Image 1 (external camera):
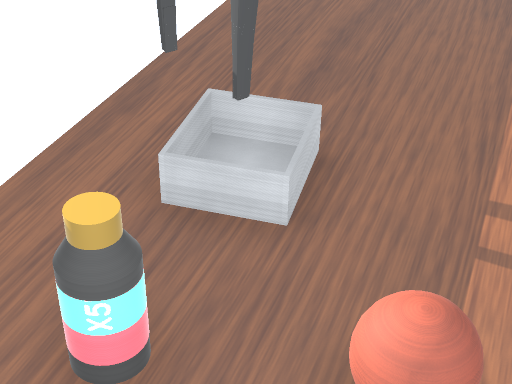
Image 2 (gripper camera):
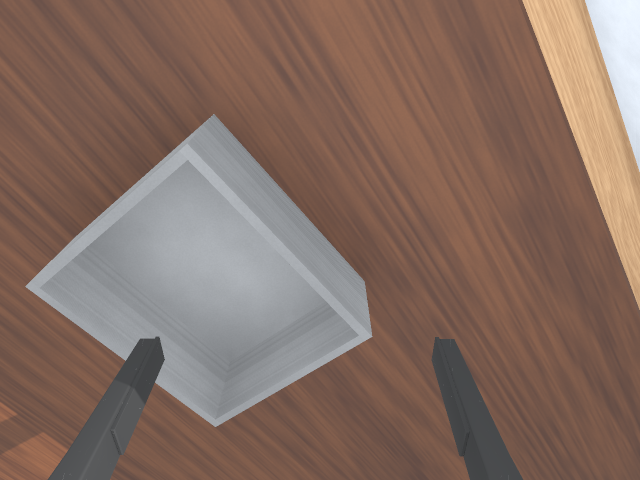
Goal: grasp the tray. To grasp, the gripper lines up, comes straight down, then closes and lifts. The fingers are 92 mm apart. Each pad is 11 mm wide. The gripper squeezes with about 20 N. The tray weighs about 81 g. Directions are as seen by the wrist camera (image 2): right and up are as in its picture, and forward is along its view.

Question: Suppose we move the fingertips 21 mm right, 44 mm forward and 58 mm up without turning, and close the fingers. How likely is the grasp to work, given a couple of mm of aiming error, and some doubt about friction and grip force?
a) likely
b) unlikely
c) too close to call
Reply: a

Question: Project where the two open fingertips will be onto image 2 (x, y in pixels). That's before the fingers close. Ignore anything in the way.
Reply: (244, 190) and (454, 190)
